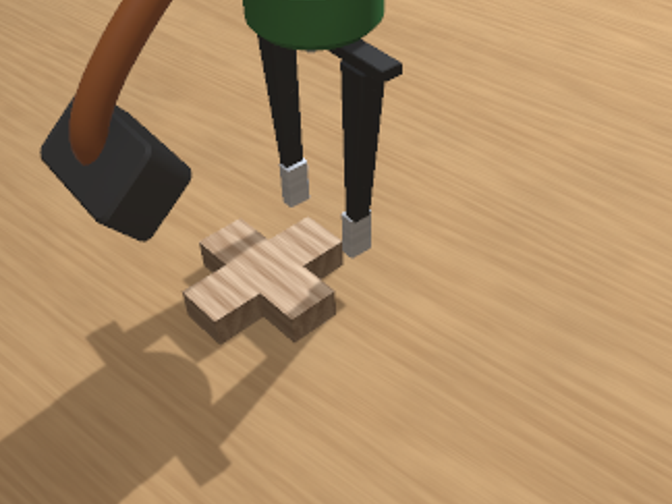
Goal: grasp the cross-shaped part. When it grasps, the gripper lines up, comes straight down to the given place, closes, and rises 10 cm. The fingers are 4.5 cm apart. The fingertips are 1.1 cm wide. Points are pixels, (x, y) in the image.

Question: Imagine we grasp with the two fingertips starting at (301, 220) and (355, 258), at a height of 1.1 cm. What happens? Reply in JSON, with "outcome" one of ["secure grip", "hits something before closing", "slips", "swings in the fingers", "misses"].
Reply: {"outcome": "secure grip"}
